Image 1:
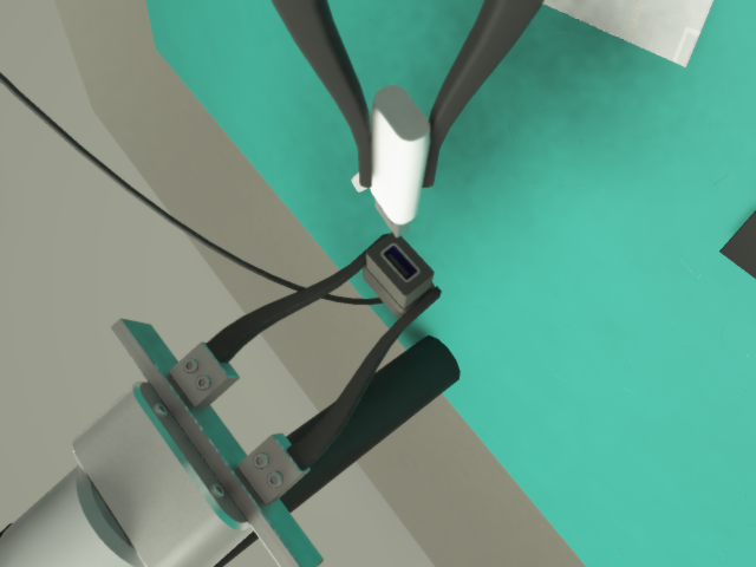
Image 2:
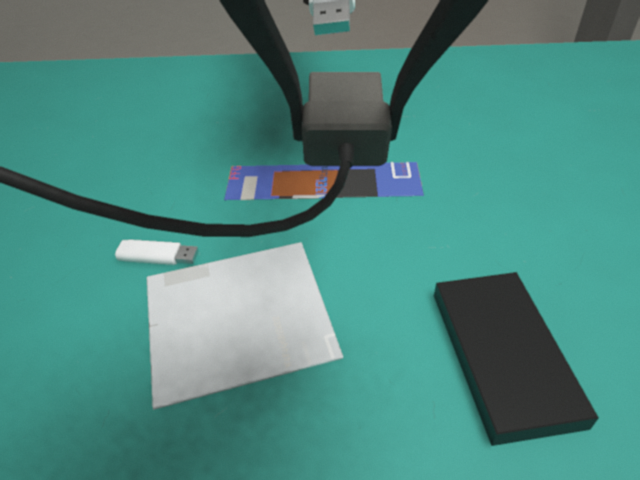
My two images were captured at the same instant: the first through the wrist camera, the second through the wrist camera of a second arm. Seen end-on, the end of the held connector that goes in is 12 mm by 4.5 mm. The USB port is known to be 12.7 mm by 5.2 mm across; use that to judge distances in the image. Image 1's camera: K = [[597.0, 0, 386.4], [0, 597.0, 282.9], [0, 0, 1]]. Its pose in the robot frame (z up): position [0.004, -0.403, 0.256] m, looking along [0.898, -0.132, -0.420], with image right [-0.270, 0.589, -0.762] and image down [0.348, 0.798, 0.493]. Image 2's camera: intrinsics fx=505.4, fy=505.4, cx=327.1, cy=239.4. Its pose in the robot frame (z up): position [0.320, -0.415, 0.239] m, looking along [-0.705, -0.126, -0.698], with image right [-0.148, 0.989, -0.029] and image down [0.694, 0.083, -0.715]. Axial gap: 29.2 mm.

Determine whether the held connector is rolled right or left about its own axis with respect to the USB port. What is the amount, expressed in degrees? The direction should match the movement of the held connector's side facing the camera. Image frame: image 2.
Left, 8°

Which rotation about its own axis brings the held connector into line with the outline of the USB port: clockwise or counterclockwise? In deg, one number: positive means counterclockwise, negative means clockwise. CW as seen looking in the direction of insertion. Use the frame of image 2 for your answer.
+8

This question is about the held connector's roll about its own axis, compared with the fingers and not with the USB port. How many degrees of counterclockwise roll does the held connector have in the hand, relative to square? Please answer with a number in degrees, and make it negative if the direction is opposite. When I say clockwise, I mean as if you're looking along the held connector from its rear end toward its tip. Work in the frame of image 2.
+32

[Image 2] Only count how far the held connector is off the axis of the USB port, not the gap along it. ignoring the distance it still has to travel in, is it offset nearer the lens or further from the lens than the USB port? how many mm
nearer the lens, 1.7 mm
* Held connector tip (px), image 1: [392, 218]
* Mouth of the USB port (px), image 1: [400, 262]
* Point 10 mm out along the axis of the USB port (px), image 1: [401, 250]
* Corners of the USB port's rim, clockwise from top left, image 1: [382, 253], [393, 244], [418, 271], [406, 280]
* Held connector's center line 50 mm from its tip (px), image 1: [401, 116]
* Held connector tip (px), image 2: [331, 27]
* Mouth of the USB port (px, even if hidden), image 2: [344, 90]
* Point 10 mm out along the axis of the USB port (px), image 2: [343, 69]
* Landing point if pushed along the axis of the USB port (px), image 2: [332, 86]
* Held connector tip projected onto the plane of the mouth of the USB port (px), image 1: [389, 257]
